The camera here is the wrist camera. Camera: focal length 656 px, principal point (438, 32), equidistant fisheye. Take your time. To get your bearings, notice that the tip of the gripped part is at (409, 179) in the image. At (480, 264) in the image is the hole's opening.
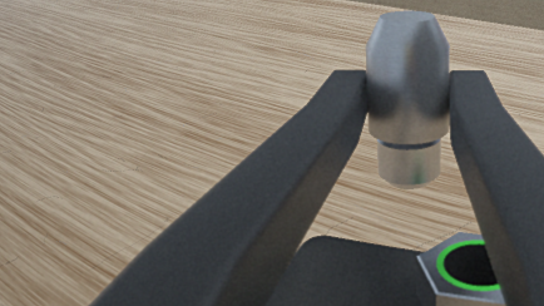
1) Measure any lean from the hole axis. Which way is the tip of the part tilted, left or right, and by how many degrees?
Right, 2 degrees
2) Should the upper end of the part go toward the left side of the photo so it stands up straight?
No
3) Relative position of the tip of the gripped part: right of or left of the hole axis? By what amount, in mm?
17.6 mm left
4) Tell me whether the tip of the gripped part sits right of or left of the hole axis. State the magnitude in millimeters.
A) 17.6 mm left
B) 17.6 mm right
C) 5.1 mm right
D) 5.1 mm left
A
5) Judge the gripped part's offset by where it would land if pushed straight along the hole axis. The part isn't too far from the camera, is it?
Yes, it is.
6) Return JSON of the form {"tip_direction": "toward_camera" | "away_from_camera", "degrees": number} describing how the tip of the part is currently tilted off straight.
{"tip_direction": "toward_camera", "degrees": 2}
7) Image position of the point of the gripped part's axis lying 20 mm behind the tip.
(408, 105)
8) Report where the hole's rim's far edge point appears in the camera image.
(479, 243)
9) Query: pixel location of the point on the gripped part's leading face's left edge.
(387, 179)
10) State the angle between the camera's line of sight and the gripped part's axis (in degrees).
64
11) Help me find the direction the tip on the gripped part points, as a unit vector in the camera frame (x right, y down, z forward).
[0.00, 0.97, 0.23]
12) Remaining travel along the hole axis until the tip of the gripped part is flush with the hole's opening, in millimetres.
6.0 mm
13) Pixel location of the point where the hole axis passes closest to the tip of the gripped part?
(482, 242)
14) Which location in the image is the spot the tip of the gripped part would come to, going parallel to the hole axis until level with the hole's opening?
(409, 199)
